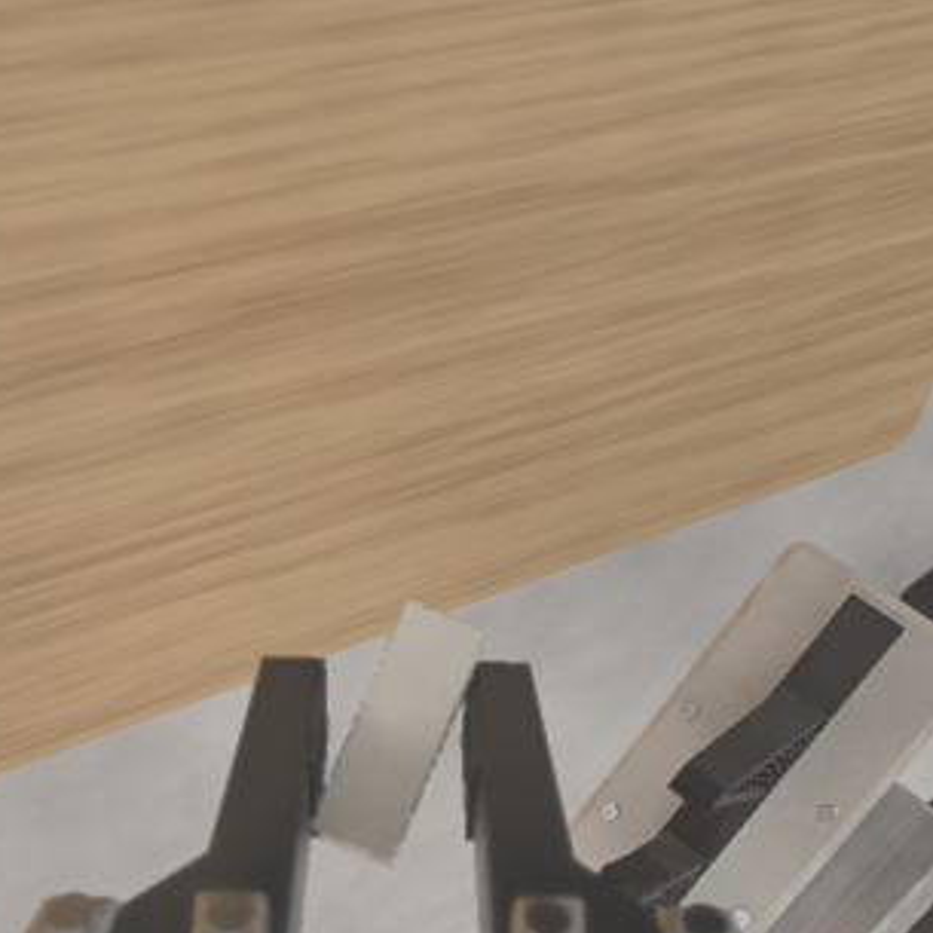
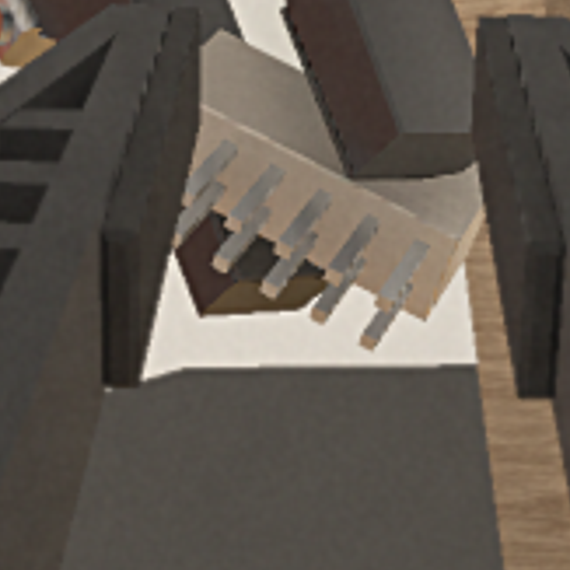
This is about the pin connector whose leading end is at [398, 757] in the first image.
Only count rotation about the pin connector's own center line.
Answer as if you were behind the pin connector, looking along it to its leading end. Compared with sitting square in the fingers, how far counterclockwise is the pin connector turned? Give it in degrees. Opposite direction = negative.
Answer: -21.3
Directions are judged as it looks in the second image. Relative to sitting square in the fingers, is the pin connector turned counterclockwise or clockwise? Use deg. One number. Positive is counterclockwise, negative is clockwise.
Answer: +21.3
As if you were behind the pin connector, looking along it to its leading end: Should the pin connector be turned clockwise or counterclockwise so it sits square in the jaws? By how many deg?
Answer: 21.3° counterclockwise
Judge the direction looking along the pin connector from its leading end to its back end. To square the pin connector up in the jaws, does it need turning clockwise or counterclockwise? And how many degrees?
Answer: 21.3° clockwise
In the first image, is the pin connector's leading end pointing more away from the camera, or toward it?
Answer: Away
